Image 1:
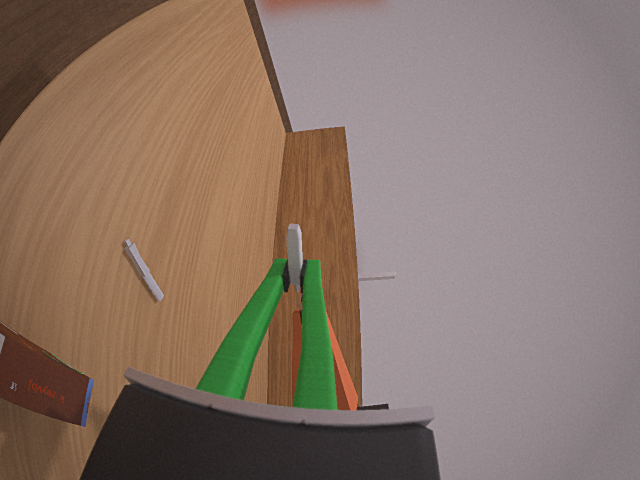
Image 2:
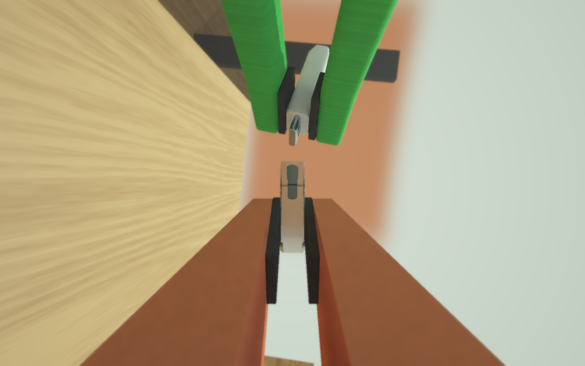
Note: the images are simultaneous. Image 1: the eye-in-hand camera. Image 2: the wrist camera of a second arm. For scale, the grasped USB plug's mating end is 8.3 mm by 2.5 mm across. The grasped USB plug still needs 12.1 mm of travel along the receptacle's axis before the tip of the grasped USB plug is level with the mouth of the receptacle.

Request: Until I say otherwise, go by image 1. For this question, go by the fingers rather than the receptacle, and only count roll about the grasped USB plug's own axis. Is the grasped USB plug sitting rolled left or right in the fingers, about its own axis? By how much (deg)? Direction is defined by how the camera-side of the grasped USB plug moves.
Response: 0°

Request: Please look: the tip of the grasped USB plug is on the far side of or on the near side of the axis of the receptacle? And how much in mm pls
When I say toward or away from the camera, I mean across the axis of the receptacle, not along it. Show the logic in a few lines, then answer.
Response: Image 1: tip at x=297, y=288, receptacle at x=303, y=298
Image 2: tip at x=292, y=138, receptacle at x=292, y=173
Let g be the gap along the axis, d the offset away from image 1's camera, and s the offset to the right in image 1
s ≈ -1.1 mm
In image 1 it looks 7.7 mm out along the axis: 0.77 g + 0.64 d = 7.7
In image 2 it looks 11.6 mm out along the axis: 0.83 g - 0.52 d - 0.21 s = 11.6
Solving: g = 12.1 mm, d = -2.5 mm
Answer: Near side, 2.5 mm
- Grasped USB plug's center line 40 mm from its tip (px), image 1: x=294, y=237
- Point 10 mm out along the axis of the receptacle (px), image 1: x=298, y=288
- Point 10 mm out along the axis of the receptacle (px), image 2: x=292, y=148
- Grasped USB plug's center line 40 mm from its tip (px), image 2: x=317, y=64
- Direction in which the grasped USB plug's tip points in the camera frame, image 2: [-0.25, 0.80, -0.55]
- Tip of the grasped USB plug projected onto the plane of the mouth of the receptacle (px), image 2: x=292, y=168
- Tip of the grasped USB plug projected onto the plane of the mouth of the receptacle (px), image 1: x=302, y=300

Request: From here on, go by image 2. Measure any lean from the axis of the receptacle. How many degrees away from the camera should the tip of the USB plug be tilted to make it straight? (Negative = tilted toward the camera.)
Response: 2°
